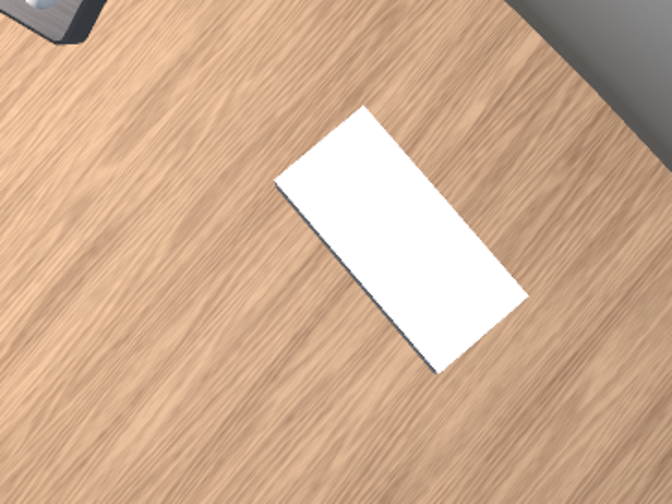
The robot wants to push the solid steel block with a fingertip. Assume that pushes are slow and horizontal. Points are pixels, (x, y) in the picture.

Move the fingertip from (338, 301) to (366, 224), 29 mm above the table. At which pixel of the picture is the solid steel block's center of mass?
(398, 240)

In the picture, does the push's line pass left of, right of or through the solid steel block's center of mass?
Left of it

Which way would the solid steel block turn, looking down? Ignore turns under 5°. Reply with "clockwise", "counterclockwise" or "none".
clockwise
